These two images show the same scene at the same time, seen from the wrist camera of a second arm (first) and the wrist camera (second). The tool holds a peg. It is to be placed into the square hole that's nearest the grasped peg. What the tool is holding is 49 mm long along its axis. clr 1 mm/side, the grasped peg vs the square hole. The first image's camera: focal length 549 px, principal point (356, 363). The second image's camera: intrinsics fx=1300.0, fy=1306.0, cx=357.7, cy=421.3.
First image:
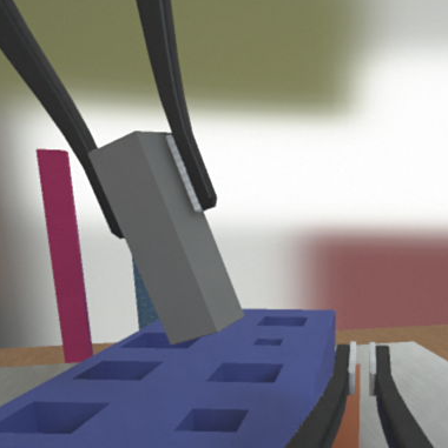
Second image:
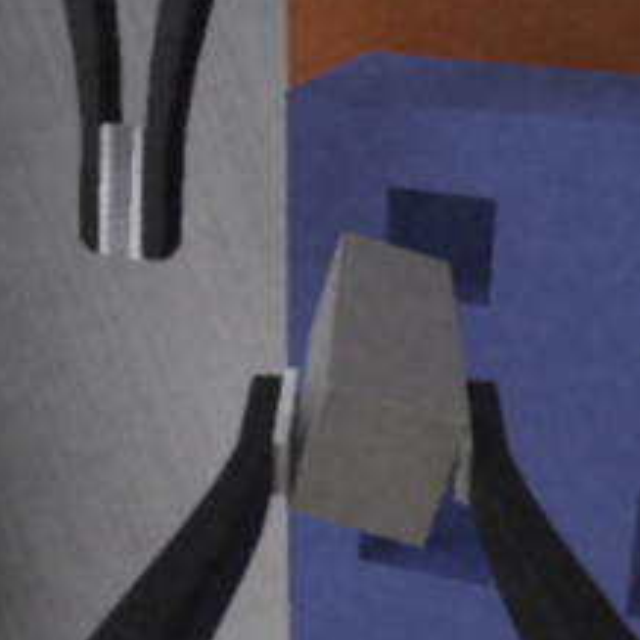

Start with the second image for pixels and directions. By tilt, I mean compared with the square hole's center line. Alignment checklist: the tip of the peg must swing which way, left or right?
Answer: right

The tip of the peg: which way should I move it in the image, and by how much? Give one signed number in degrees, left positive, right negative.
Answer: -19°

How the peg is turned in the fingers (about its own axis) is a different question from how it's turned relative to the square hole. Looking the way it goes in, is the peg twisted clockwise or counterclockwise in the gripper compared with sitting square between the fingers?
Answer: It's twisted clockwise in the gripper.

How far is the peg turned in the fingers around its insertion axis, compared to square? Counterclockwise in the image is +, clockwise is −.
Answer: -16°

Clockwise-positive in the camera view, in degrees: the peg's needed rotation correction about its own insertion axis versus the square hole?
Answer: -16°

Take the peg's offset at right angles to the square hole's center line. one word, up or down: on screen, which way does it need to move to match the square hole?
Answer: down
